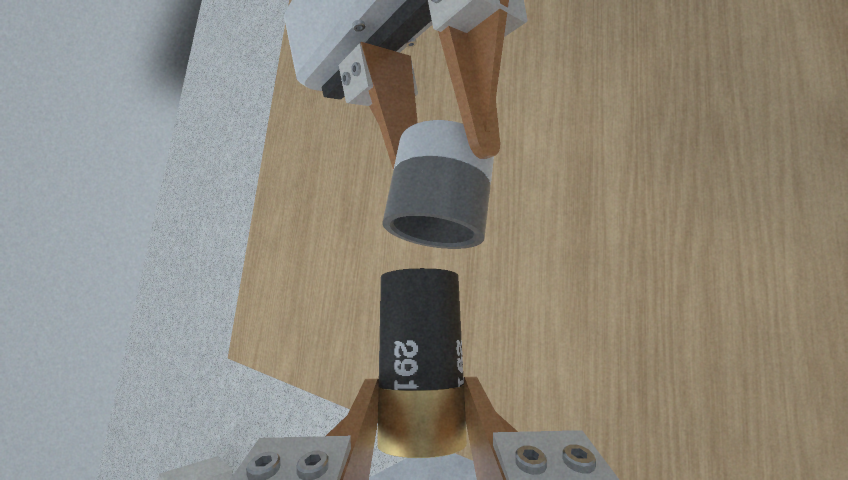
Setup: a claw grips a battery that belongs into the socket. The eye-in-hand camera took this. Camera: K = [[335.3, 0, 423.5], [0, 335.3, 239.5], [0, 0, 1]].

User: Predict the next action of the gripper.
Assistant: Swing the battery's rear end 10.3° to the left, pivoting on its tip. Shift the battery 2.1 mm to the right and 1.2 mm away from the viewer. Then guide it straight in.
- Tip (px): x=419, y=275
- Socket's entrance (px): x=432, y=233
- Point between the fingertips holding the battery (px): x=421, y=390
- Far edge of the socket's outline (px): x=430, y=244
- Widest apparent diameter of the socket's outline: 81 px
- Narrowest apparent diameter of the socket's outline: 26 px
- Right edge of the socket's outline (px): x=472, y=239
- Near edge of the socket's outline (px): x=435, y=218
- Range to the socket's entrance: 11.9 cm
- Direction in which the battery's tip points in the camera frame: [-0.02, -0.95, 0.30]
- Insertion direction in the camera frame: [0.16, -0.94, 0.29]
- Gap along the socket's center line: 16.1 mm
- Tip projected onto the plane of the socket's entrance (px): x=427, y=231
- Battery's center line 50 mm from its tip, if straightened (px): x=391, y=442
